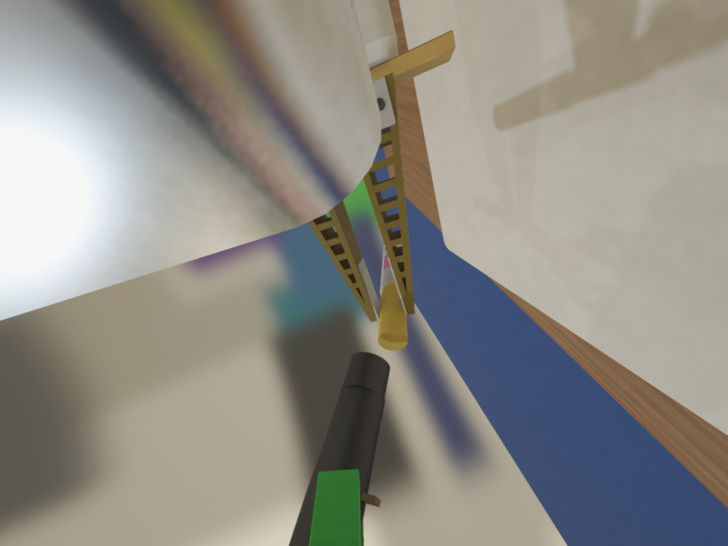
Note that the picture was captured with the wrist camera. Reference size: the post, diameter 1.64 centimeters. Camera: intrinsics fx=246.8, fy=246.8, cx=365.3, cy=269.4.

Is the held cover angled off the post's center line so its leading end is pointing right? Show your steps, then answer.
Leading end at (370, 363)
30 mm back along its center line: (353, 426)
If it were straight, that would be at (364, 425)
The difference has a component of 10.5 px left
At about 2.34 px/mm, that's 10.5 / 2.34 = 4.5 mm
Its rear end leans asin(4.5 / 30) = 9° that way, so its leading end points right
=> Yes
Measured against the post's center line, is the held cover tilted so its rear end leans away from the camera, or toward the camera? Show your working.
If it were straight, the held cover would be seen about 54° from end-on
It's seen about 62° from end-on
Its rear end leans 62 - 54 = 8° away from the camera, so its leading end points toward the camera
=> Away
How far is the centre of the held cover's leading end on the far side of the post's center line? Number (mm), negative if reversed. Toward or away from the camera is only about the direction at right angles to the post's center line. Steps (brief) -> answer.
Leading end at (370, 363), post at (392, 340)
Gap along the axis ≈ 12.0 mm
Pushed straight on, it lands at (371, 345)
Its miss has a component of 6.1 px away from the camera
Scale that way ≈ 1.21 px/mm
Offset = 6.1 / 1.21 = 5.0 mm
=> +5.0
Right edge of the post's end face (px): (407, 342)
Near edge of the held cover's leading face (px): (369, 352)
